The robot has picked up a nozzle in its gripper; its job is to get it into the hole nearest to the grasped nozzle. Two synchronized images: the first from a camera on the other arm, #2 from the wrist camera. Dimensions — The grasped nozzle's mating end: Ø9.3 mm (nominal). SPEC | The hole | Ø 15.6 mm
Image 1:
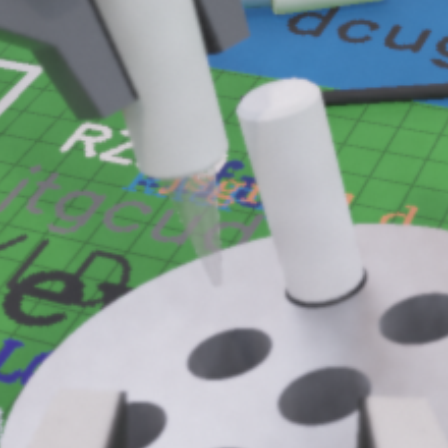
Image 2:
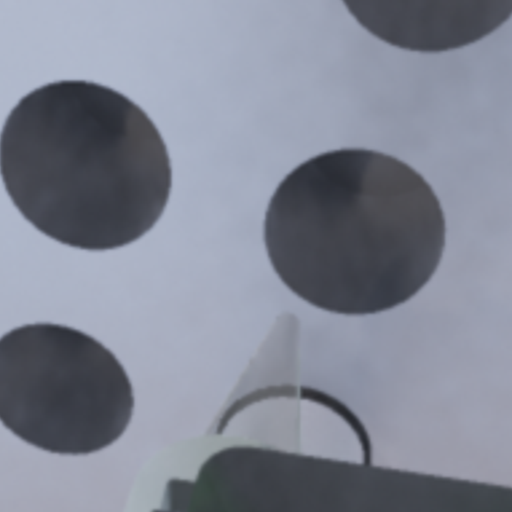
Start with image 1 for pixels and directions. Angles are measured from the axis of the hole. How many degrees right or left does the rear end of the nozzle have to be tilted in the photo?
2.3° left.
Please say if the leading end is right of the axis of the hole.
Yes
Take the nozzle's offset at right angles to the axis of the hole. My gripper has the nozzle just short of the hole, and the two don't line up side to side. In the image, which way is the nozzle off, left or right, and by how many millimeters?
Right, 1.8 mm
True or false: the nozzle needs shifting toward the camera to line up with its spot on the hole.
False
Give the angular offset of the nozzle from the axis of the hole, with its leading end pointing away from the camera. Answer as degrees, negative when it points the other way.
-1.3
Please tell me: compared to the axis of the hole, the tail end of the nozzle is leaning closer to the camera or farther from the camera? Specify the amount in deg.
1.3° farther
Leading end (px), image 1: [217, 283]
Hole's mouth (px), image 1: [229, 353]
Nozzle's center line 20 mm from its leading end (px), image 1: [188, 174]
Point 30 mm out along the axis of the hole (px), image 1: [180, 202]
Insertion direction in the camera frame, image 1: [0.24, 0.80, 0.55]
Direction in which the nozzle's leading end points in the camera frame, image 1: [0.20, 0.82, 0.53]
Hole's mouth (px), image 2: [353, 235]
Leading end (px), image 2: [287, 322]
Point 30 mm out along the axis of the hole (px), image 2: [302, 444]
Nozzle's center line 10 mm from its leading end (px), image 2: [265, 400]
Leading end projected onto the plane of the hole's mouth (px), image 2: [314, 225]
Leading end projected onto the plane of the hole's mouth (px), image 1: [241, 359]
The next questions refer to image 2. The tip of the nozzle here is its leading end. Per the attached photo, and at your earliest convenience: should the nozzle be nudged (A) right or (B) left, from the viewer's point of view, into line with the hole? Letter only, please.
A
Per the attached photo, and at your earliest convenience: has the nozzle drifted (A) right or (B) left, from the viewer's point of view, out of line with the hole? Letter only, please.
B
